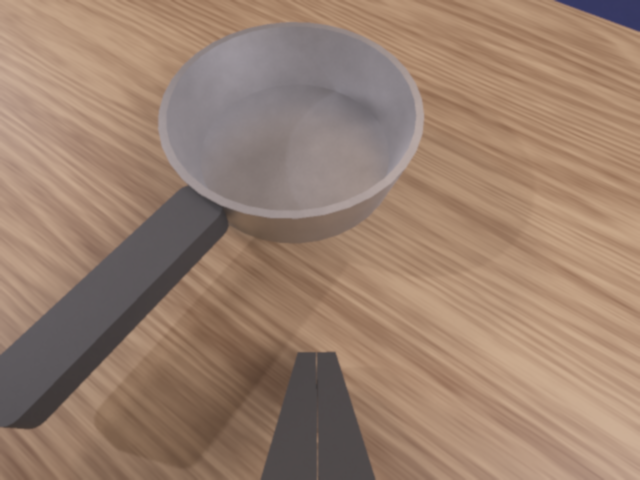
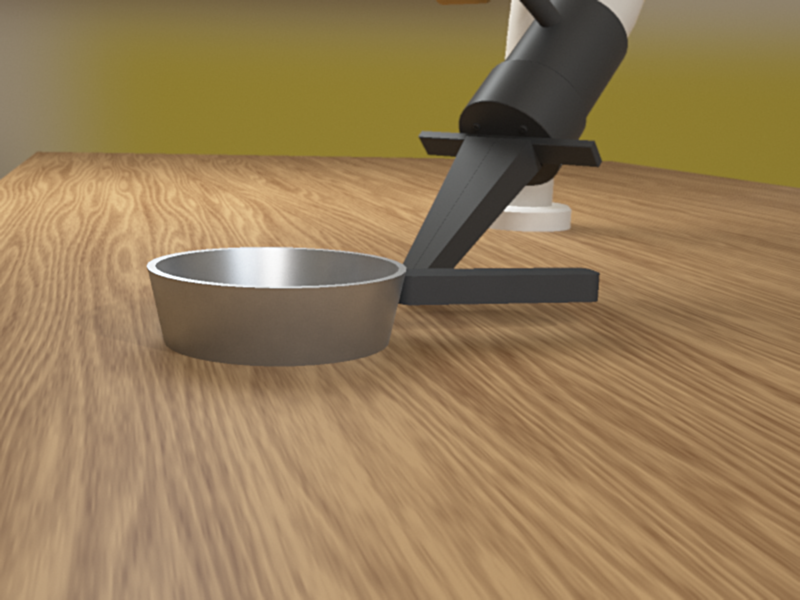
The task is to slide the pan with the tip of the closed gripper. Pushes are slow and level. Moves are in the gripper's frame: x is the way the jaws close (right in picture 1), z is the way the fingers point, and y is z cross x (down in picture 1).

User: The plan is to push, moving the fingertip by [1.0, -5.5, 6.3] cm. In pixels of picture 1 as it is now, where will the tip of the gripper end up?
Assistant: [336, 188]

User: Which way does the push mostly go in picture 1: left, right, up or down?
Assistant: up

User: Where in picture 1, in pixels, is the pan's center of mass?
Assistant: [283, 151]

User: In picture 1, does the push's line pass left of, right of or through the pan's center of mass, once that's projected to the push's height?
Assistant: Right of it

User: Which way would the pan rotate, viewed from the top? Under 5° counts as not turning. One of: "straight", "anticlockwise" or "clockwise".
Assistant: anticlockwise

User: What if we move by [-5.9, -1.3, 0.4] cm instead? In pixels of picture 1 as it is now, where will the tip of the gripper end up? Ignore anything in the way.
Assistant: [165, 331]

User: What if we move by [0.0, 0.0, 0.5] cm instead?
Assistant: [316, 356]
